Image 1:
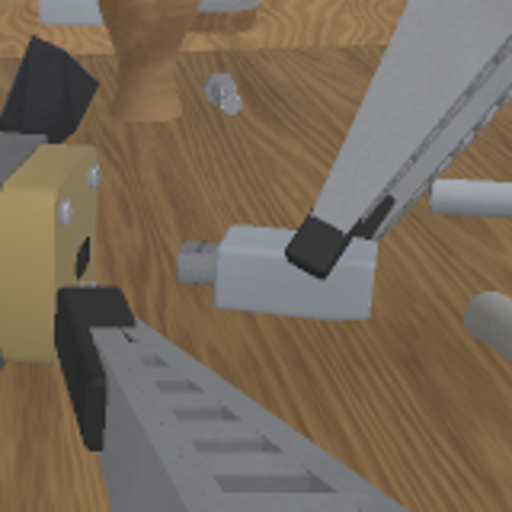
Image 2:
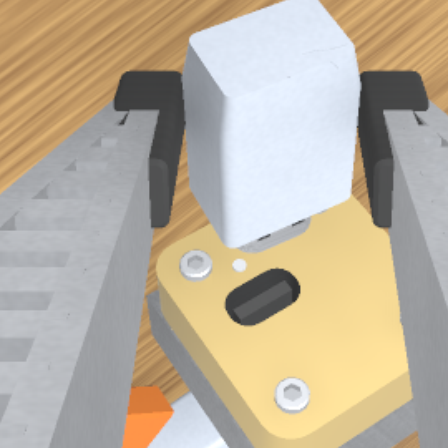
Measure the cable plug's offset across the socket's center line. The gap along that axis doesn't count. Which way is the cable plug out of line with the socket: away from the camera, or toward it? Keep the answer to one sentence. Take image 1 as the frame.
It is out of line toward the camera.
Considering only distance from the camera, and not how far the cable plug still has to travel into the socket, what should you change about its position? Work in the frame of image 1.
Move it farther from the camera
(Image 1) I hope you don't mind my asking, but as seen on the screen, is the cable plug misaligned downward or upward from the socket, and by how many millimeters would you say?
Upward, 1.4 mm
